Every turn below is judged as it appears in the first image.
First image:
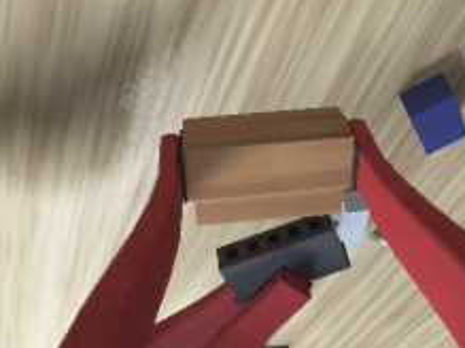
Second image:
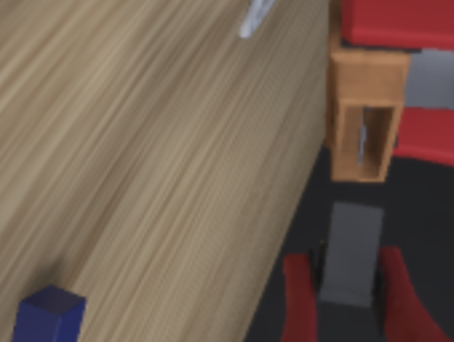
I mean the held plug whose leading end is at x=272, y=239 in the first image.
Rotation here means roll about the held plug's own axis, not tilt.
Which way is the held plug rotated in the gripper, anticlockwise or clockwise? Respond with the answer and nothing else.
clockwise

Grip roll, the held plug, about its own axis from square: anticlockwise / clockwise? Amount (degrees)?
4° clockwise

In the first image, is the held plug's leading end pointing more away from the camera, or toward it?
toward
